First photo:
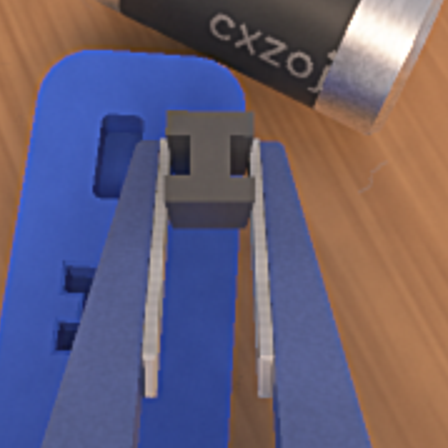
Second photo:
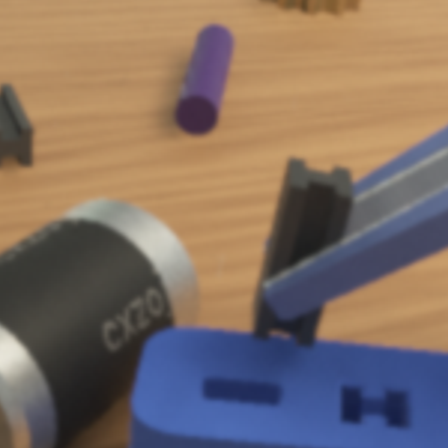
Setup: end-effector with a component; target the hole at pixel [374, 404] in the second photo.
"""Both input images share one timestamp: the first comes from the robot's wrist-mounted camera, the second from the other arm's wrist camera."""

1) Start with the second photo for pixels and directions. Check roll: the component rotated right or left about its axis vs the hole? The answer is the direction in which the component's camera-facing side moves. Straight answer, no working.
right
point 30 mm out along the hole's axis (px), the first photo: (85, 274)
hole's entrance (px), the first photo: (100, 308)
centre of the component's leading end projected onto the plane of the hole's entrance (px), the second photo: (279, 349)
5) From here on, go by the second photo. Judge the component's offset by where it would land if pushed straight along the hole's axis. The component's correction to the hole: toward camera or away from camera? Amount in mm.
Toward camera, 15.1 mm.
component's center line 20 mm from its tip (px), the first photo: (209, 172)
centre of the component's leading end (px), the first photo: (209, 191)
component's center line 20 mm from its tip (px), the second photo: (304, 240)
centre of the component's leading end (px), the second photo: (282, 326)
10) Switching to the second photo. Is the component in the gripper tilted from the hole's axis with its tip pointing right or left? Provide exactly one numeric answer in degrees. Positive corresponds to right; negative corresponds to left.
-7
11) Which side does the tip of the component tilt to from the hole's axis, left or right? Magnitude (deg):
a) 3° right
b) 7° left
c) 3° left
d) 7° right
b
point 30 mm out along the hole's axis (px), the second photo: (396, 267)
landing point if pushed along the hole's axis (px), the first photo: (208, 199)
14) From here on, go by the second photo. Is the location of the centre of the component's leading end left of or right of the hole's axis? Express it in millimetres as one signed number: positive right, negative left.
-19.9
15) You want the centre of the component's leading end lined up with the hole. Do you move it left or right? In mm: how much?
right, 19.9 mm
